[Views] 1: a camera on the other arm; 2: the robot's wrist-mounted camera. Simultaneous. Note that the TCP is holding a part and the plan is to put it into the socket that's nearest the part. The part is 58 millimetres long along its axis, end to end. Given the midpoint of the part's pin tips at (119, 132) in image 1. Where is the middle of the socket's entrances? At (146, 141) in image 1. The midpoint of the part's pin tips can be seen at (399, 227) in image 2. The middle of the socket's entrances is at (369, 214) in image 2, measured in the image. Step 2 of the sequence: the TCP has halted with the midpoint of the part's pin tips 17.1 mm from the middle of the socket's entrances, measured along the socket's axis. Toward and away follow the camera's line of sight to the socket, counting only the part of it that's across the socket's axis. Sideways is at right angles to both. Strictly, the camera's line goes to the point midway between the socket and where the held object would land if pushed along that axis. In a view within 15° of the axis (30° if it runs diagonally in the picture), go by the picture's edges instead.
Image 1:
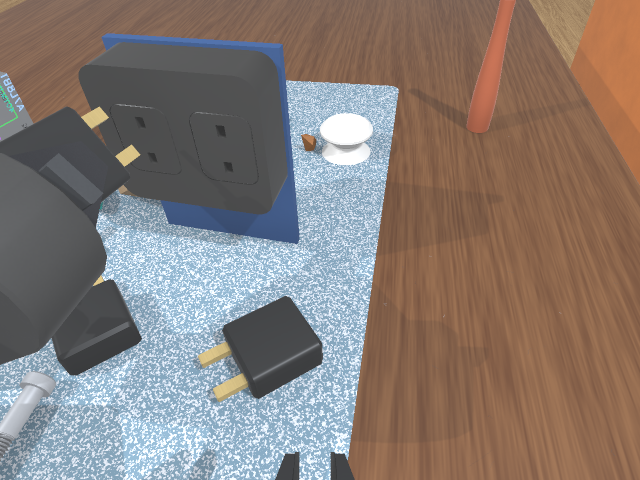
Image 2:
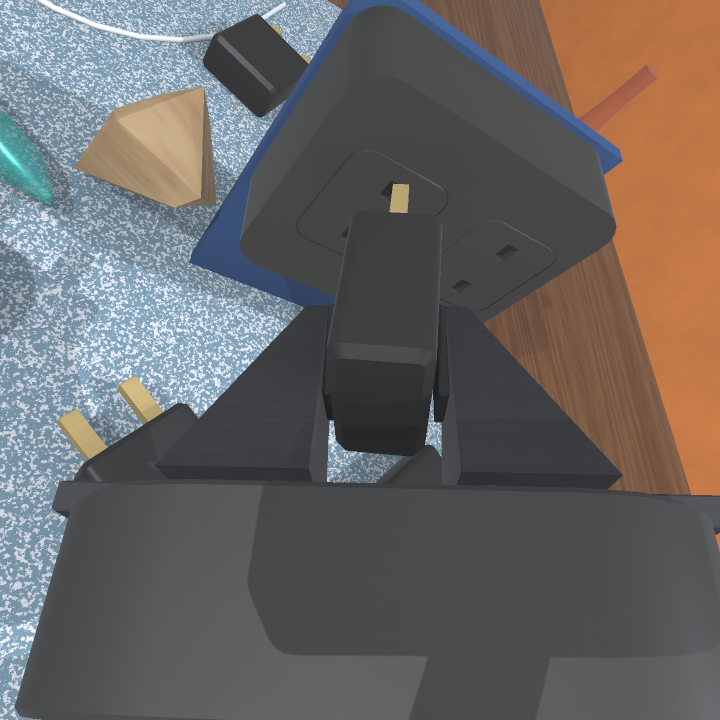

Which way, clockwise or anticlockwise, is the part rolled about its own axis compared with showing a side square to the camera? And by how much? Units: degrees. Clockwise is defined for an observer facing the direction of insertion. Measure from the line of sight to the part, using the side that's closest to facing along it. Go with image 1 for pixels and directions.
anticlockwise, 3°
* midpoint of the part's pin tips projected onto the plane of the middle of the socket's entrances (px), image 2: (399, 182)
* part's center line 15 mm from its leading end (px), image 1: (97, 146)
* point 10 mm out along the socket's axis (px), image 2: (368, 239)
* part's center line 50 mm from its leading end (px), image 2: (382, 380)

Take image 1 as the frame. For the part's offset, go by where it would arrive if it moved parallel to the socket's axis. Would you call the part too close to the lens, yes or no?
Yes

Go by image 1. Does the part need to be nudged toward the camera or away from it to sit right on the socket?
Away from it
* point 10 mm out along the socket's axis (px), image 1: (137, 151)
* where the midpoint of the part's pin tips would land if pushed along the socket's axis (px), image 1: (137, 115)
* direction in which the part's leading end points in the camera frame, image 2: [0.11, -0.80, 0.59]
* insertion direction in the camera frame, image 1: [0.25, -0.68, 0.69]

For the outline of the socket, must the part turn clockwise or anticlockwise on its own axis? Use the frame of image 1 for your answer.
clockwise

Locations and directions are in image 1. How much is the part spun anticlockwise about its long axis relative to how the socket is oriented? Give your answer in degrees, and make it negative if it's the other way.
+35

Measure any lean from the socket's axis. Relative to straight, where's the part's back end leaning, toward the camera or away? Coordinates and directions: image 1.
It's leaning away from the camera.

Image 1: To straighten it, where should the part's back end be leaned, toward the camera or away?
It should be leaned toward the camera.
